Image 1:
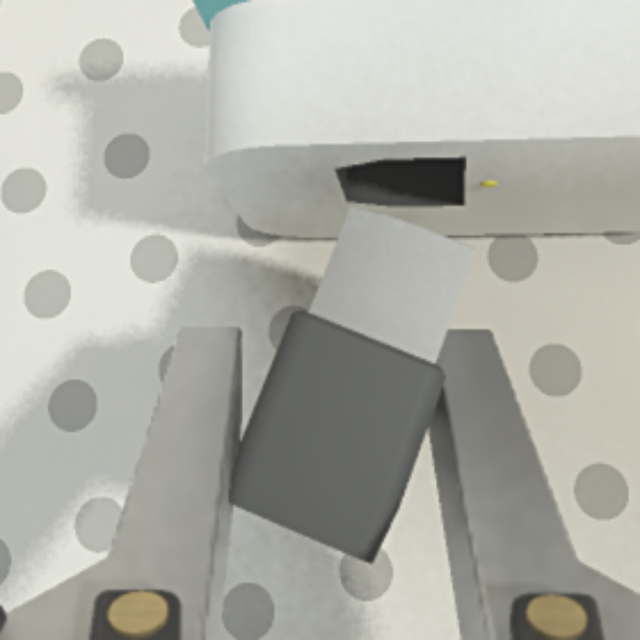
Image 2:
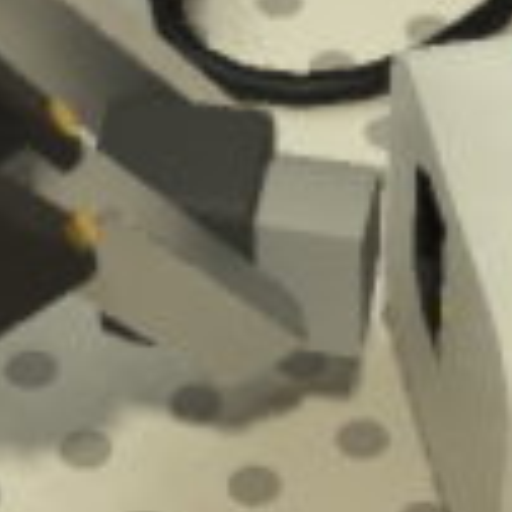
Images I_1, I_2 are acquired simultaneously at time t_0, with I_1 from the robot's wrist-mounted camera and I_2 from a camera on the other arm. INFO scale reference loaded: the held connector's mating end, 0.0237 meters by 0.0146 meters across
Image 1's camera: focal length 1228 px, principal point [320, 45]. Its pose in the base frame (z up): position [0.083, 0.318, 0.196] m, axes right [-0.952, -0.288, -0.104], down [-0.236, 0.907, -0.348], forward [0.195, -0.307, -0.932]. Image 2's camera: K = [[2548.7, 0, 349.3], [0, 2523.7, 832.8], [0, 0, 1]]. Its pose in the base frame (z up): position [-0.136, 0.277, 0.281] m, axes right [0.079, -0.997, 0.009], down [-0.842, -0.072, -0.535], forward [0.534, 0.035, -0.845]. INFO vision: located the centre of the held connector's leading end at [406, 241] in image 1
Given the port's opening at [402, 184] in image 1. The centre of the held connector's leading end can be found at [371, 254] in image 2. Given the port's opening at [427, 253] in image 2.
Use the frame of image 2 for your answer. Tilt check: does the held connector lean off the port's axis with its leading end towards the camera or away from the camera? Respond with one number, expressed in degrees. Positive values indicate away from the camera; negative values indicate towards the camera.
-15
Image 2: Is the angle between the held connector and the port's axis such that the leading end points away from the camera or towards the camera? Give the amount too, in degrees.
towards, 15°
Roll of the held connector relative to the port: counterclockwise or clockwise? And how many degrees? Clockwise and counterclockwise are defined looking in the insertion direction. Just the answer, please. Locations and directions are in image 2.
clockwise, 7°
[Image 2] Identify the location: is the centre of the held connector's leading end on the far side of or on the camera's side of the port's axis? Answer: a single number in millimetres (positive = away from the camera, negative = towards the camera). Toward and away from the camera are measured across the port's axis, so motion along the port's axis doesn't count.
-1.4
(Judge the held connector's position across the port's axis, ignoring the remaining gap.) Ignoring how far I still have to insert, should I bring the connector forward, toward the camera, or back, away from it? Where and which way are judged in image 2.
I should bring it back.
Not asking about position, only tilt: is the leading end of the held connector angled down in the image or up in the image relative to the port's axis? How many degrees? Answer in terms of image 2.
down, 16°
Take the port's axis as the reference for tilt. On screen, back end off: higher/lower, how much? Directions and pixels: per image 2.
Higher, 16°
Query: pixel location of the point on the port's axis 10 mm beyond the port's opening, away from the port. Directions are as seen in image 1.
[404, 266]
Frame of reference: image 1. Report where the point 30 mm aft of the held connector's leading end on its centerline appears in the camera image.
[312, 490]
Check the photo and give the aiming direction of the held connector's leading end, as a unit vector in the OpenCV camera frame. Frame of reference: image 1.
[0.37, -0.88, 0.30]
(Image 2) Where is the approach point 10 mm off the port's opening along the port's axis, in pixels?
[350, 265]
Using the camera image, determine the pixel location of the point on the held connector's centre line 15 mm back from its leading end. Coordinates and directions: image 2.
[254, 238]
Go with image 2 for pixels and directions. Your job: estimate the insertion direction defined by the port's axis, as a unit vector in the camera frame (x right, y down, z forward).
[0.98, -0.17, 0.12]
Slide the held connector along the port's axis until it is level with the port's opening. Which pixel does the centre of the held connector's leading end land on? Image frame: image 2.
[428, 246]
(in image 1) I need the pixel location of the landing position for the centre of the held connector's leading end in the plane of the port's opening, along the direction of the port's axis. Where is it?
[404, 181]
